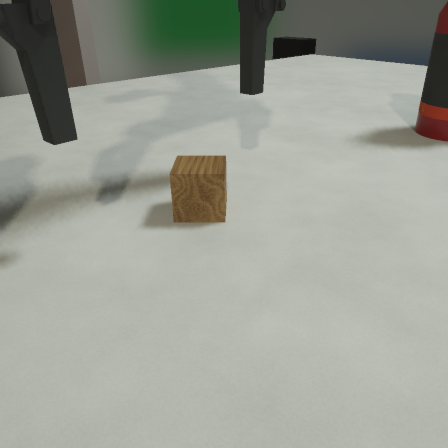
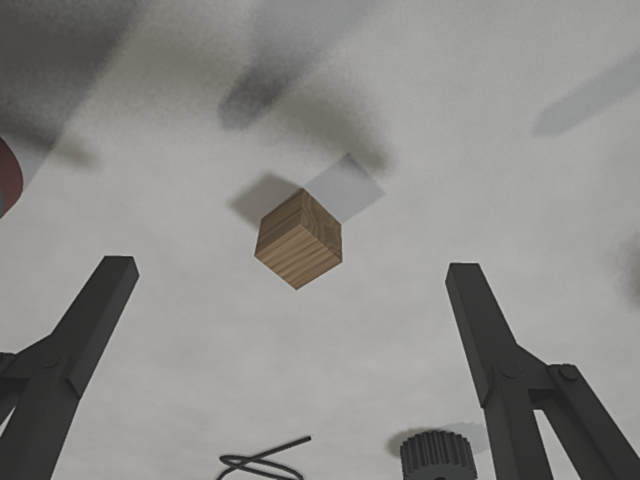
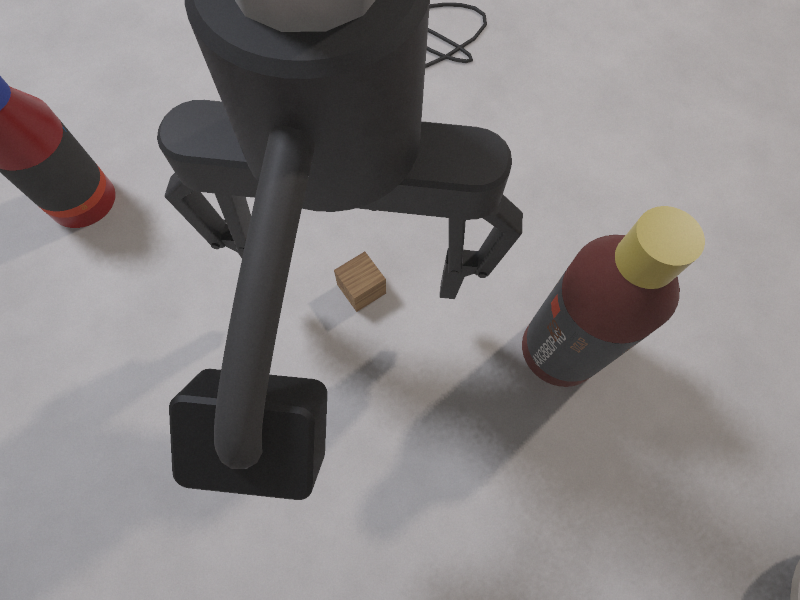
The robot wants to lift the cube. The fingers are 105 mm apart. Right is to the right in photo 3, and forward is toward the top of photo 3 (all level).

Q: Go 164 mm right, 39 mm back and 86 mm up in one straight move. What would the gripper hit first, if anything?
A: The bottle
